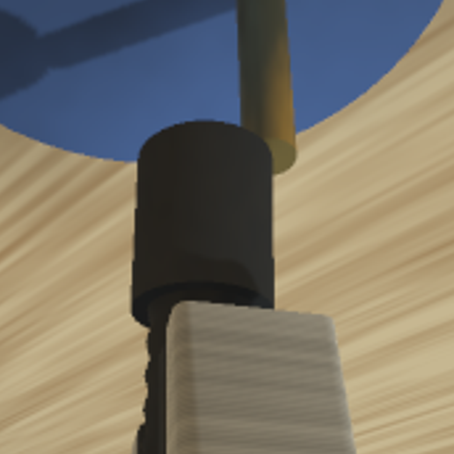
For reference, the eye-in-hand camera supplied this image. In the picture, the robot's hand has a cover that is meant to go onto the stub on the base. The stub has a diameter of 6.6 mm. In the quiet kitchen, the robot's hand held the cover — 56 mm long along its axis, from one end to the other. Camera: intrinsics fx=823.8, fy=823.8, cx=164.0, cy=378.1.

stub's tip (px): (269, 157)
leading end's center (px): (205, 160)
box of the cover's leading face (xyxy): [138, 118, 272, 196]
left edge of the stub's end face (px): (241, 159)
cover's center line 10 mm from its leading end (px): (203, 235)
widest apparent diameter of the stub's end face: 55 px
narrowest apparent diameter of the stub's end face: 37 px
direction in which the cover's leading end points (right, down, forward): [0.03, -0.94, 0.33]
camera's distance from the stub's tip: 10.4 cm
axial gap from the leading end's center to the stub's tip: 0.0012 m
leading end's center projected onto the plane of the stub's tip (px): (204, 152)
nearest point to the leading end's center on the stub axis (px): (269, 165)
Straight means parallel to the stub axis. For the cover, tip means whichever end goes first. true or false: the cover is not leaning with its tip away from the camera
true
